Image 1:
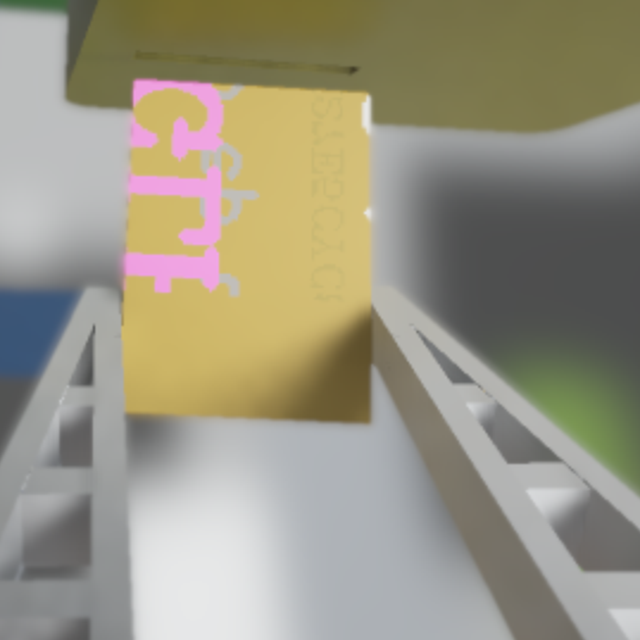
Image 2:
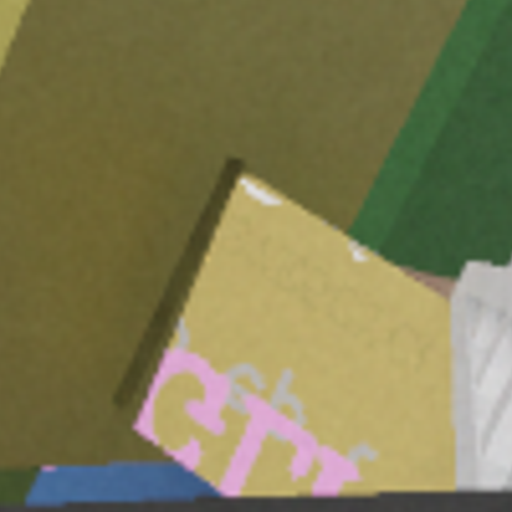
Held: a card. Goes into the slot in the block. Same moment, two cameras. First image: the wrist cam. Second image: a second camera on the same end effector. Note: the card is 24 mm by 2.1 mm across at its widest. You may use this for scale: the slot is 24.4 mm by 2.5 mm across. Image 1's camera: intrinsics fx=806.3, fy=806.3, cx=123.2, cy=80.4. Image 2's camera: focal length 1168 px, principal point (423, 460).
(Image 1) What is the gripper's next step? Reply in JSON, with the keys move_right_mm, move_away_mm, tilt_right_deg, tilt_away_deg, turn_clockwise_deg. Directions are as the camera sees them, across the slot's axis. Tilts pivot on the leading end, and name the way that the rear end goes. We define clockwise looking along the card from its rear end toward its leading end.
{"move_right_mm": -0.2, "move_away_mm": 1.1, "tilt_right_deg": 3, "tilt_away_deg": -5, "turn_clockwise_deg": 8}
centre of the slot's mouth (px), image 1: (247, 63)
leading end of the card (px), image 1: (250, 87)
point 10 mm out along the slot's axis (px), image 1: (250, 156)
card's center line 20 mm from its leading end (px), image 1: (246, 287)
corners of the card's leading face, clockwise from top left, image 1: (134, 78), (369, 91), (362, 95), (133, 82)
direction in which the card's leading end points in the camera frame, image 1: [0.05, -0.98, 0.20]
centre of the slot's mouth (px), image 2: (175, 289)
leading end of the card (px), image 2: (190, 306)
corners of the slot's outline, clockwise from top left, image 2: (229, 155), (246, 162), (126, 411), (107, 411)
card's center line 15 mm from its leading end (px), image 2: (330, 402)
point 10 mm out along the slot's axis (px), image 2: (259, 347)
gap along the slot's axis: 3.0 mm
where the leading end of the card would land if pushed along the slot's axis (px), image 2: (166, 289)
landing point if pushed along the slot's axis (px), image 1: (249, 59)
